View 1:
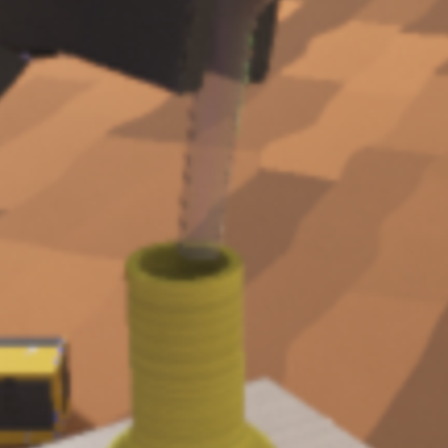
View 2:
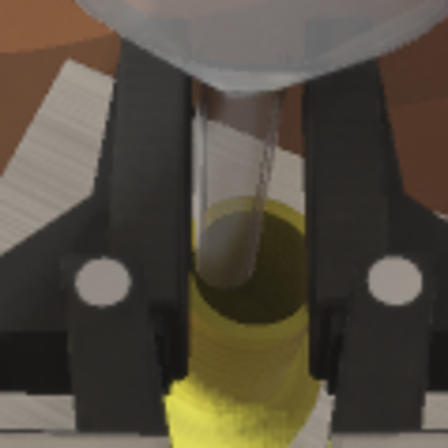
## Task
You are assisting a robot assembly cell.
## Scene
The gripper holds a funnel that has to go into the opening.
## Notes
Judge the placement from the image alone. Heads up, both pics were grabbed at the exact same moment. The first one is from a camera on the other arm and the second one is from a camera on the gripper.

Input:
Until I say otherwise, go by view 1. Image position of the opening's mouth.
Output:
(183, 261)

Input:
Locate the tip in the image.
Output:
(197, 251)

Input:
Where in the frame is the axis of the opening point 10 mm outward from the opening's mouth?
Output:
(181, 206)

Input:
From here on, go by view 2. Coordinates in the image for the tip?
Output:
(224, 262)

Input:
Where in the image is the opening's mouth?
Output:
(254, 266)

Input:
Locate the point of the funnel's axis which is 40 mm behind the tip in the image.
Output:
(243, 69)

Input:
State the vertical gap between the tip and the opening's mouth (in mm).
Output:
0.6 mm

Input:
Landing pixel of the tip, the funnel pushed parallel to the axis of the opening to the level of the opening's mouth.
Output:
(224, 264)

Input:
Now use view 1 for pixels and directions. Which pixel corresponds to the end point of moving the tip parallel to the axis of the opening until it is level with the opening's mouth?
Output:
(197, 254)

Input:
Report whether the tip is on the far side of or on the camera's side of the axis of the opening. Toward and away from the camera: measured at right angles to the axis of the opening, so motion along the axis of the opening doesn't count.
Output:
far side

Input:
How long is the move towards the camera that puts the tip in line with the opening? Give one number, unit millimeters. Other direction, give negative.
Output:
2.9

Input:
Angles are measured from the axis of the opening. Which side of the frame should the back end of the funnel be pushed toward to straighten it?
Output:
Left

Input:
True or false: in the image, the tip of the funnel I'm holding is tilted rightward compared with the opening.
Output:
False

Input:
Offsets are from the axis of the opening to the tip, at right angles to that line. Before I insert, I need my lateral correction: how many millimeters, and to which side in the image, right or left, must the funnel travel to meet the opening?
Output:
2.5 mm, left

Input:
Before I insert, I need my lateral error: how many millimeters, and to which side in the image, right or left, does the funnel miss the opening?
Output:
2.5 mm, right
